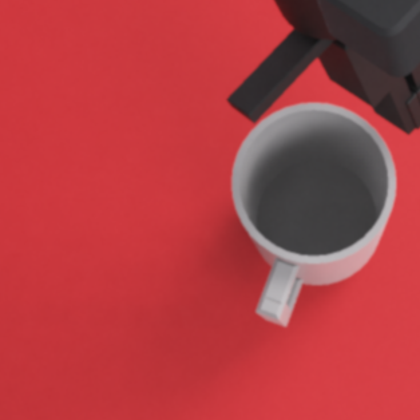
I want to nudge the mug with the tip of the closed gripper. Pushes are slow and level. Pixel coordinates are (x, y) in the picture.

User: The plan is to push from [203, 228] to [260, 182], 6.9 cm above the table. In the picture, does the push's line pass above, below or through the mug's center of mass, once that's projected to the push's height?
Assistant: Above it

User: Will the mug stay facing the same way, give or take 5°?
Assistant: No.
